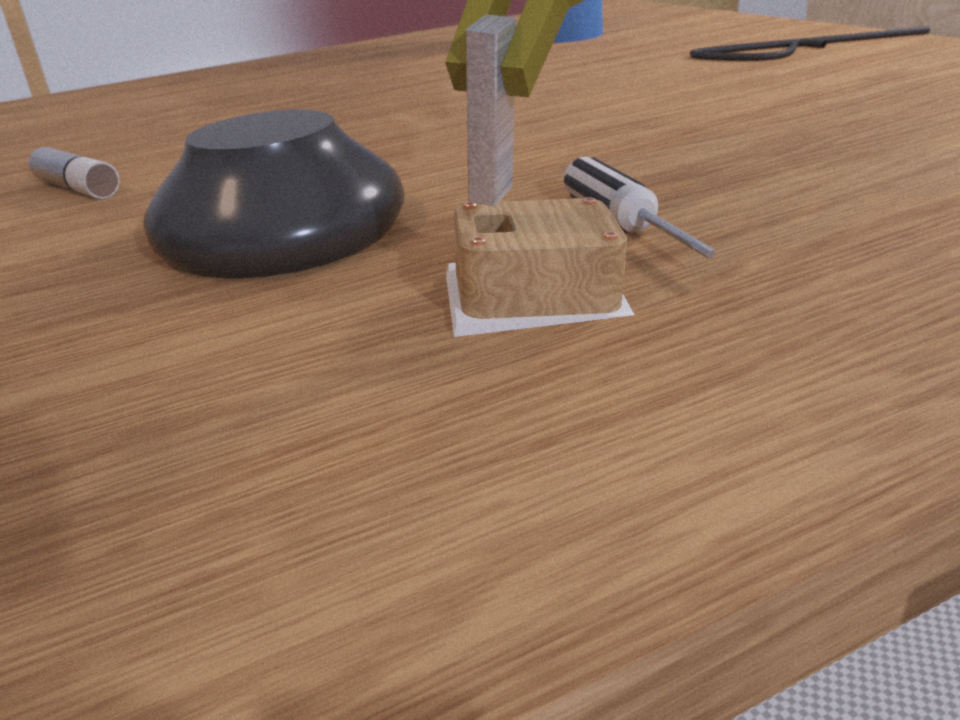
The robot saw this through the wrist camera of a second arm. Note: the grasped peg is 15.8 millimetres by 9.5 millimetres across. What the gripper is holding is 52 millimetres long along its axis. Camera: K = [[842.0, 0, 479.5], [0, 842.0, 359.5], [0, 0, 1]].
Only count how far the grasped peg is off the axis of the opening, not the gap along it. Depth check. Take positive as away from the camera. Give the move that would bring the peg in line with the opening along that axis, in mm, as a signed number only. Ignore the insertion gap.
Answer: +3
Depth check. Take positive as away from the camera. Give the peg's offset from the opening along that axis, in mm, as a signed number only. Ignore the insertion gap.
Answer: -3
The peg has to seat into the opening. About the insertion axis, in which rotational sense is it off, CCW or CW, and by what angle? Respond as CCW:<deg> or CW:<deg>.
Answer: CW:27
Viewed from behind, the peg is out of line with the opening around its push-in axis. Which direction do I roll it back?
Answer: Counterclockwise
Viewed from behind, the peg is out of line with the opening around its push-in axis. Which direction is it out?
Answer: Clockwise
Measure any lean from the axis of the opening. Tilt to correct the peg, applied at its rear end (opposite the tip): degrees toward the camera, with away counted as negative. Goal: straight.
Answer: -9°
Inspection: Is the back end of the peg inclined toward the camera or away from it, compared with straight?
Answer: The back end is inclined 9° toward the camera.
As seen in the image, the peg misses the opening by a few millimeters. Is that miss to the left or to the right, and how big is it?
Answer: To the left, 1 mm
